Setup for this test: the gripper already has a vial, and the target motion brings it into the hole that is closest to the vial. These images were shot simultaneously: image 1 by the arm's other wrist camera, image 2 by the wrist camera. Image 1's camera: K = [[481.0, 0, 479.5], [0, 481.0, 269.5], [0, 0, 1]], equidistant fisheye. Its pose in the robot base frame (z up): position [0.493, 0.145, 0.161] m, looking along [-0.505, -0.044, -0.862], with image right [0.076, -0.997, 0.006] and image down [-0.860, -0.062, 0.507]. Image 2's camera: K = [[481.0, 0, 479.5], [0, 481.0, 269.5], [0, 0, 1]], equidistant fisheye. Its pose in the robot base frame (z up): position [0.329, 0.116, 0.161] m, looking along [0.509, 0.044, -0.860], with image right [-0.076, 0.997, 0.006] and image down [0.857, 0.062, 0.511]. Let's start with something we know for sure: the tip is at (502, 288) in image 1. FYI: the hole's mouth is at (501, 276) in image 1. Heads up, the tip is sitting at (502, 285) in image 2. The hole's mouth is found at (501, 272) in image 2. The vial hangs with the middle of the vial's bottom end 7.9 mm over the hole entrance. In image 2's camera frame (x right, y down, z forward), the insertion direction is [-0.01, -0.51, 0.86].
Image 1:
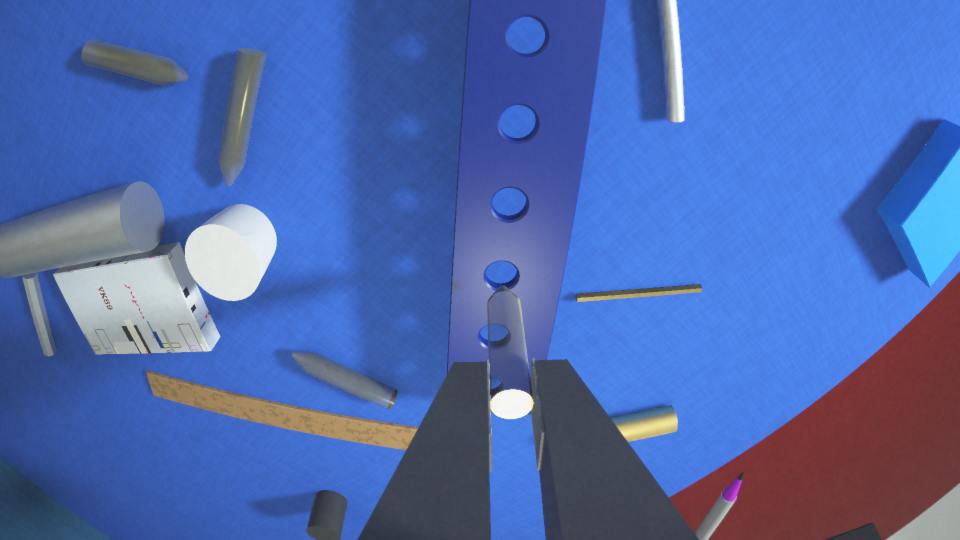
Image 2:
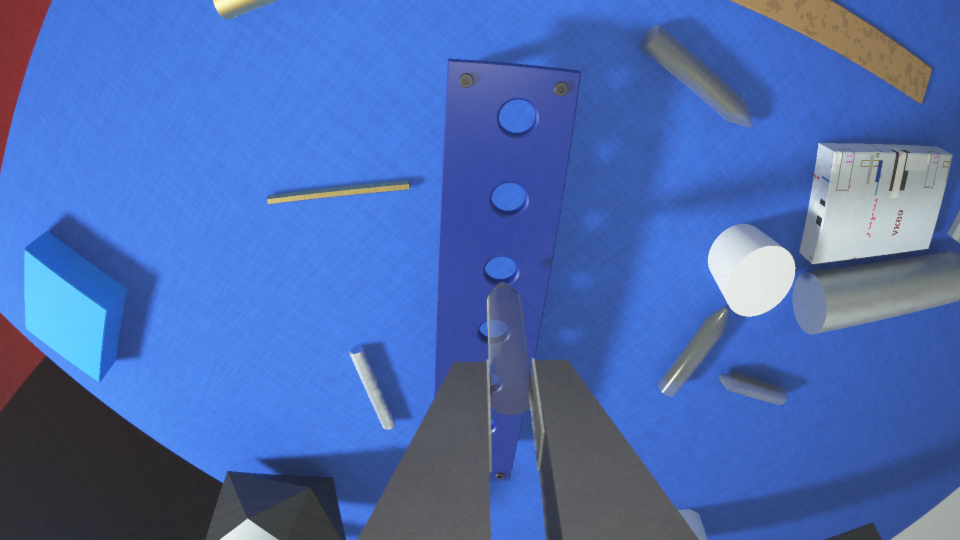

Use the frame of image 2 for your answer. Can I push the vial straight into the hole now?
Yes. It's lined up and straight, so push it straight in.
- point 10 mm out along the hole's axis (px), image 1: (502, 292)
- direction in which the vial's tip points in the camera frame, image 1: [-0.01, -0.51, 0.86]
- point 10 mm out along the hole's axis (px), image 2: (502, 288)
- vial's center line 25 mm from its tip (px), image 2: (506, 333)
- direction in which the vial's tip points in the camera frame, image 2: [-0.01, -0.51, 0.86]
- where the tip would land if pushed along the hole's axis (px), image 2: (501, 272)
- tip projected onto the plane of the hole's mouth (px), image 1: (501, 276)
